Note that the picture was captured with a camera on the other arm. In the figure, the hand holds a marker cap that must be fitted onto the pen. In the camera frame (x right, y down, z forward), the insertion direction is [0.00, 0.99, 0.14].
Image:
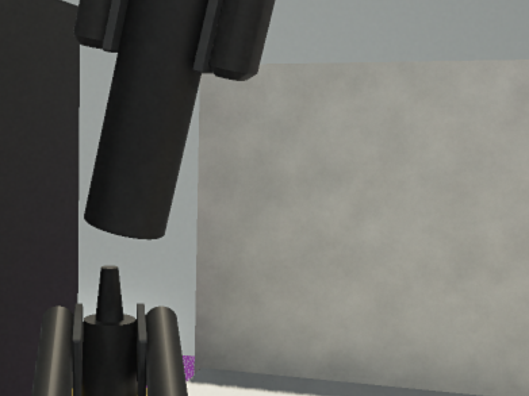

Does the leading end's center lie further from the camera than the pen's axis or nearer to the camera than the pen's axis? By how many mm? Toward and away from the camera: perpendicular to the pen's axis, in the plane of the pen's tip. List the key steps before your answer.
Leading end at (123, 226), pen at (109, 267)
Gap along the axis ≈ 10.9 mm
Pushed straight on, it lands at (123, 290)
Its miss has a component of 23.4 px nearer to the camera
Scale that way ≈ 1.12 px/mm
Offset = 23.4 / 1.12 = 20.9 mm
Answer: 20.9 mm nearer

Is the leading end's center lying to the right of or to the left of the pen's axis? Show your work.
Leading end at (123, 226), pen at (109, 267)
Gap along the axis ≈ 10.9 mm
Pushed straight on, it lands at (123, 290)
Its miss has a component of 14.1 px to the right
Scale that way ≈ 5.54 px/mm
Offset = 14.1 / 5.54 = 2.5 mm
Answer: Right

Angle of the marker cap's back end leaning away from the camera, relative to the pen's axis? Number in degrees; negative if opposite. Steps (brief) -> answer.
If it were straight, the marker cap would be seen about 82° from end-on
It's seen about 77° from end-on
Its back end leans 82 - 77 = 5° nearer to the camera, so its leading end points further from the camera
Answer: -5

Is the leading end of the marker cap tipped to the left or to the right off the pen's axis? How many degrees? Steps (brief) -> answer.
Leading end at (123, 226)
30 mm back along its center line: (162, 49)
If it were straight, that would be at (124, 45)
The difference has a component of 37.9 px to the right
At about 6.18 px/mm, that's 37.9 / 6.18 = 6.1 mm
Its back end leans asin(6.1 / 30) = 12° that way, so its leading end points to the left
Answer: 12° left
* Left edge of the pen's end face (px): (100, 267)
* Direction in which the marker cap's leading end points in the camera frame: [-0.20, 0.95, 0.22]
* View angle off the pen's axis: 79°
